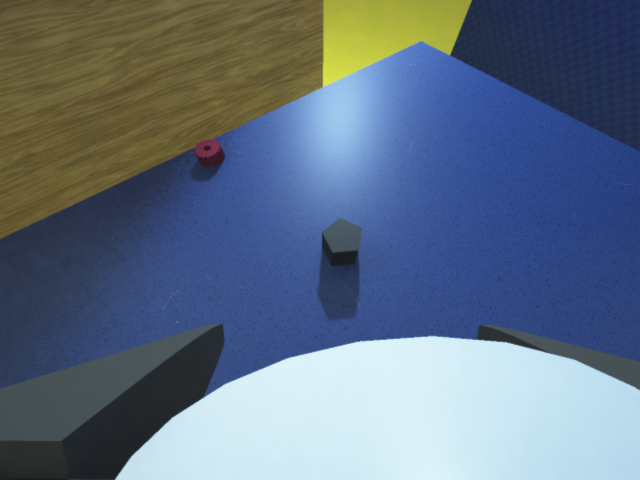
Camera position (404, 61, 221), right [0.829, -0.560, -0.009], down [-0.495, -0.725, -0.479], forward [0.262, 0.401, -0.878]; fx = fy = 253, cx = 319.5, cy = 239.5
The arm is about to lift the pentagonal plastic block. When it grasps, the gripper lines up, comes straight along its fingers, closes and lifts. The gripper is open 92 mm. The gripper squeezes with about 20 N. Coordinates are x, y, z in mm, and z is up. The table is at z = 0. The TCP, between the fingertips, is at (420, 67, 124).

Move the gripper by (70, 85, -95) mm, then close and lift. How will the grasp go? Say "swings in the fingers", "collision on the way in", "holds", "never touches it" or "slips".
slips

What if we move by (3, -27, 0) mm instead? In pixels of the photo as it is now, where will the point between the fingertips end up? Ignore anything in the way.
(408, 402)

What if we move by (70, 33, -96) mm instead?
(382, 266)

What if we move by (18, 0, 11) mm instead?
(395, 298)

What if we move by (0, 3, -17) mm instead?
(341, 333)
